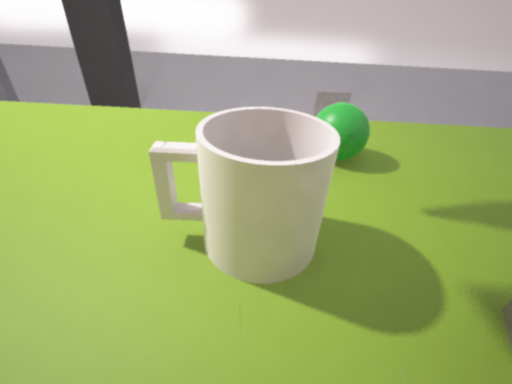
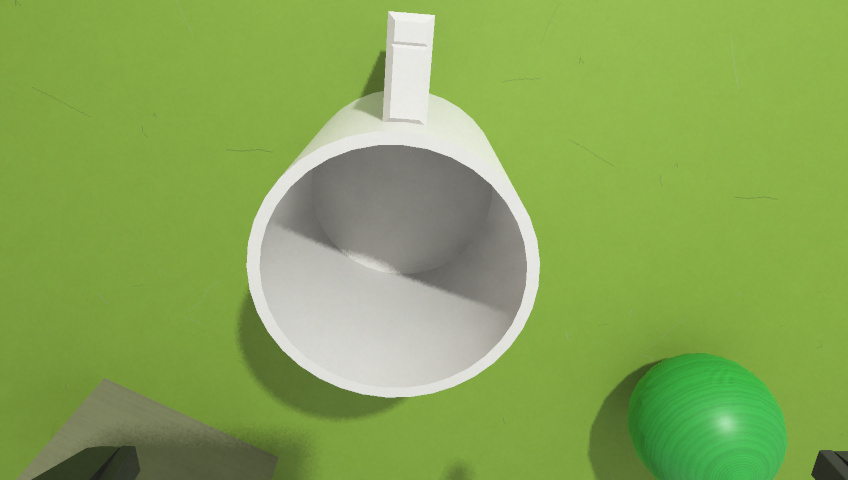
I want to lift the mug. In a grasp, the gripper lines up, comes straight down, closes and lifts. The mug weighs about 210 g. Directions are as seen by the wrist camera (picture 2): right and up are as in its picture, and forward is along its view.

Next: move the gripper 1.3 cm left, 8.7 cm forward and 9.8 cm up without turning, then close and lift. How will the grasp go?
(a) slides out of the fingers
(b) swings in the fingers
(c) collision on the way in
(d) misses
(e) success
e
